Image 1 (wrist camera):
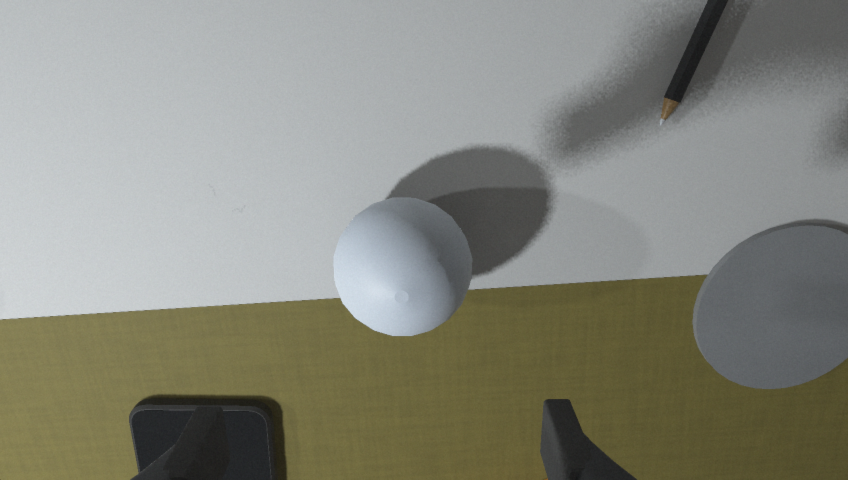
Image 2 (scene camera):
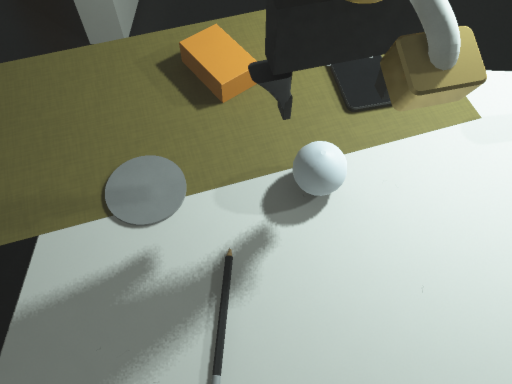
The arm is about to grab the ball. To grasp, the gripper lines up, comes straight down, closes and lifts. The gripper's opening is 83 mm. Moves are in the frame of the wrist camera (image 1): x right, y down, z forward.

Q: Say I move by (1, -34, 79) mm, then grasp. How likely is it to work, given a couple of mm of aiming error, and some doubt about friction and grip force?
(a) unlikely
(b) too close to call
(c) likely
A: c

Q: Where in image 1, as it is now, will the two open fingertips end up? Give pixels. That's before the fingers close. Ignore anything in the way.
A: (296, 281) and (503, 277)

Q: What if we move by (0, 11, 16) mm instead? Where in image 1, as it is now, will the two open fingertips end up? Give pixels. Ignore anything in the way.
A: (247, 450) and (531, 444)

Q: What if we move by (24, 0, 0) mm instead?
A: (319, 433) and (633, 426)

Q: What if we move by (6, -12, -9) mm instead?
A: (240, 397) and (573, 390)

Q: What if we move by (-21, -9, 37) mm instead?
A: (200, 368) and (454, 363)
